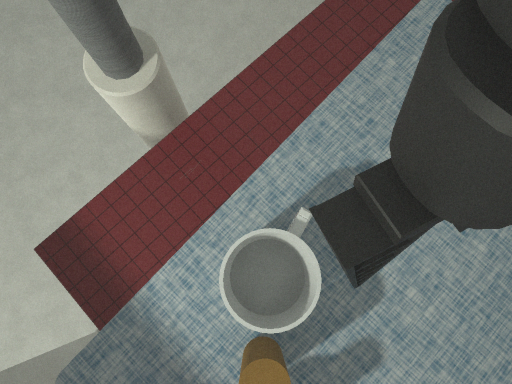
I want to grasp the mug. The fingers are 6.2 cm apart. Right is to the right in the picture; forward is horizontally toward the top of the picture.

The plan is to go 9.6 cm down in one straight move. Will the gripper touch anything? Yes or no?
No
